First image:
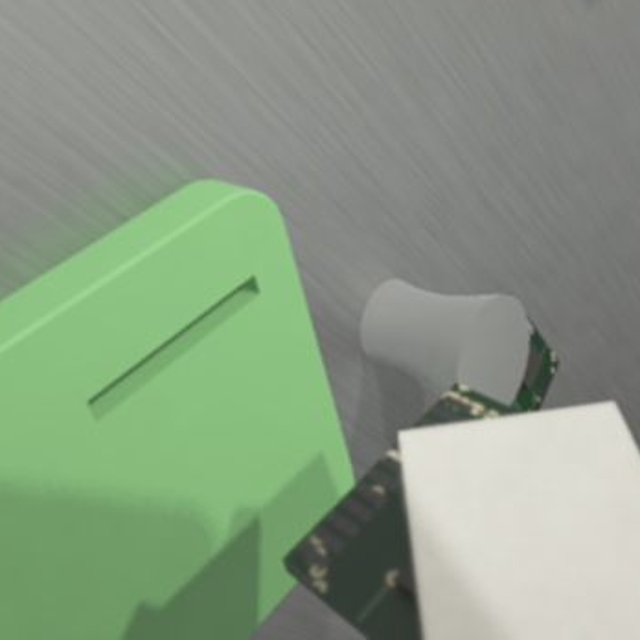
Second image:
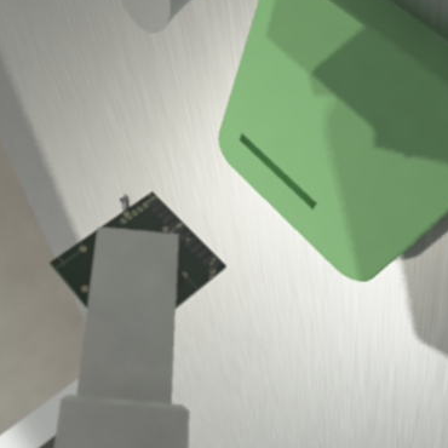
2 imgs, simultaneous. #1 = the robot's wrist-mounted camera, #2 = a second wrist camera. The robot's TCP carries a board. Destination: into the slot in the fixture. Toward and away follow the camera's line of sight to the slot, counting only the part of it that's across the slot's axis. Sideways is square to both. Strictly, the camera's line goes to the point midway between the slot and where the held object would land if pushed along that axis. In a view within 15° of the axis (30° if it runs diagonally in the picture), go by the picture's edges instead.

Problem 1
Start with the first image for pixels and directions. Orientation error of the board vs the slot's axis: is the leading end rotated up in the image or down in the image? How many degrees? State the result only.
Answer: Up, 2°
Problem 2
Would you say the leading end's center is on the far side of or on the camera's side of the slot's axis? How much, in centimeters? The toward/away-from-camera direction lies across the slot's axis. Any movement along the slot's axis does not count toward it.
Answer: Far side, 0.18 cm
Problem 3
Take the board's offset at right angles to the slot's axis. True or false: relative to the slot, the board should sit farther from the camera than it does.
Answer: False
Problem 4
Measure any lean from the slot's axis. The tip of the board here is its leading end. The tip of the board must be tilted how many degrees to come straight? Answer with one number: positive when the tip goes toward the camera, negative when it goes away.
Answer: +2°
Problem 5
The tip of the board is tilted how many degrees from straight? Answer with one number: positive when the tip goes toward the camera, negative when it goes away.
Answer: -2°
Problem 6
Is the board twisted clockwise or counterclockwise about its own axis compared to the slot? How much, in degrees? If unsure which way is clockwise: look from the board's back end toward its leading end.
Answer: 0°
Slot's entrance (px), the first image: [181, 343]
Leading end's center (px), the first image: [377, 467]
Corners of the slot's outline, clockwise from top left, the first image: [86, 401], [254, 274], [260, 293], [95, 423]
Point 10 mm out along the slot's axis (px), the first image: [231, 369]
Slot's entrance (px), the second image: [276, 170]
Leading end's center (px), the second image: [188, 228]
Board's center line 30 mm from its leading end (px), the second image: [90, 301]
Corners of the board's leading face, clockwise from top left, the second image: [152, 190], [227, 265], [226, 268], [152, 194]
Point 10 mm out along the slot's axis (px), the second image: [249, 188]
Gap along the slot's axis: 3.21 cm
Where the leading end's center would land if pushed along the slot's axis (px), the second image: [280, 165]
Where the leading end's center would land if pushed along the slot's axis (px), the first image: [183, 361]
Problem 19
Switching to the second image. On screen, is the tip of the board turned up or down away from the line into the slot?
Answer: up
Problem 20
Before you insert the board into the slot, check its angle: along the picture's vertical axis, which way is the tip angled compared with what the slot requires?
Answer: Up
